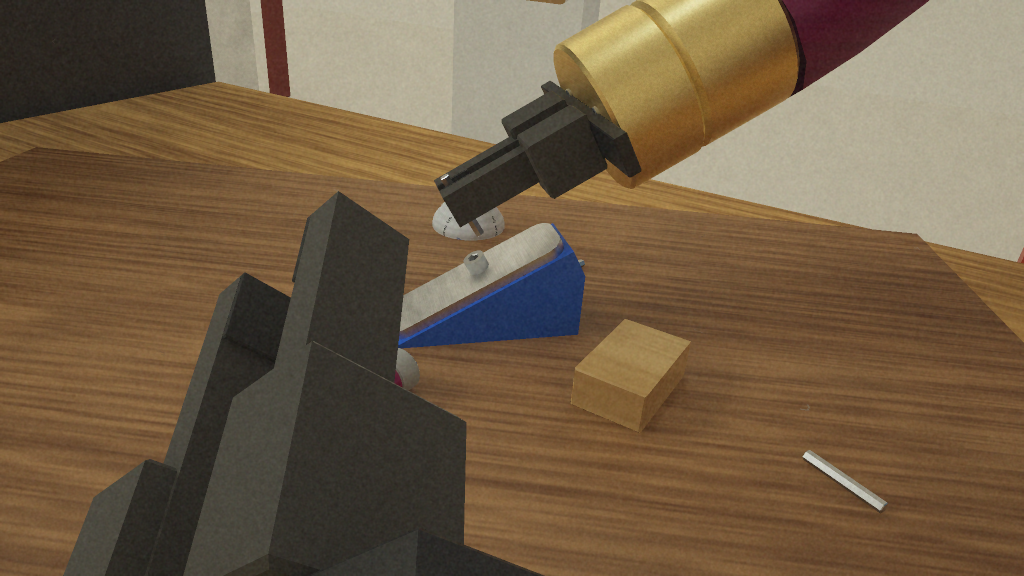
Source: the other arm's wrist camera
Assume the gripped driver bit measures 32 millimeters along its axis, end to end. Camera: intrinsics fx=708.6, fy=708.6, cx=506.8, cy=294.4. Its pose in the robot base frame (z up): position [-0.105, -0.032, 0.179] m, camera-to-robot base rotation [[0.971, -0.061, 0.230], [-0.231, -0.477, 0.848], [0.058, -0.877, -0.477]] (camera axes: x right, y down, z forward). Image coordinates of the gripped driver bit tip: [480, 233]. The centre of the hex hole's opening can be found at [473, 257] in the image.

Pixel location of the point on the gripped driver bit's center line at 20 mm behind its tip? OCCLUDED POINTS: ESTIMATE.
[458, 199]

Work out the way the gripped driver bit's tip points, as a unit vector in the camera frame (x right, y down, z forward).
[0.48, 0.74, 0.47]

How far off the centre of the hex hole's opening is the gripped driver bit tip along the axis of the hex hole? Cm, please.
0.88 cm

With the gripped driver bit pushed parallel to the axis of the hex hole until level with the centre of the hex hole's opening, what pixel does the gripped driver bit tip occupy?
[488, 248]

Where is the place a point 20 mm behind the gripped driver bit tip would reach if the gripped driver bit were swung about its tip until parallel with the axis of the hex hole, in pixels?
[461, 198]

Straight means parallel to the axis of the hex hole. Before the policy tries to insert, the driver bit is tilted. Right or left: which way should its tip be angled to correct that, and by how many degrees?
Left, 3 degrees

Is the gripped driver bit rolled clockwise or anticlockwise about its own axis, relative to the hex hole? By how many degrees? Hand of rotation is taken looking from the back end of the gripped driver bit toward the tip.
Hard to tell from this view: somewhere between 21 degrees clockwise and 26 degrees anticlockwise. I'd look again from closer, or from another side.

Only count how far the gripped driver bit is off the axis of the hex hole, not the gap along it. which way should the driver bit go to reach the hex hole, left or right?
left

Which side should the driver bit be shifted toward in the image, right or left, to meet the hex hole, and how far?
Left, 8.2 mm

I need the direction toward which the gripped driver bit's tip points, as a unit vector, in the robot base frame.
[0.52, -0.07, -0.85]

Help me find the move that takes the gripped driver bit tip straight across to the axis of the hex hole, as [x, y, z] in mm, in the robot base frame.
[-7.2, -0.4, -3.9]

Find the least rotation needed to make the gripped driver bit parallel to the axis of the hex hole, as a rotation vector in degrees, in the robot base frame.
[3, 3, 2]

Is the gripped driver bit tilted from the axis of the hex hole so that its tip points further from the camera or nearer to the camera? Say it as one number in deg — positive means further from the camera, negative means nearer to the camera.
-4

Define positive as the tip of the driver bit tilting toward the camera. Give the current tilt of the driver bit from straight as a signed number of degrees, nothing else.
4
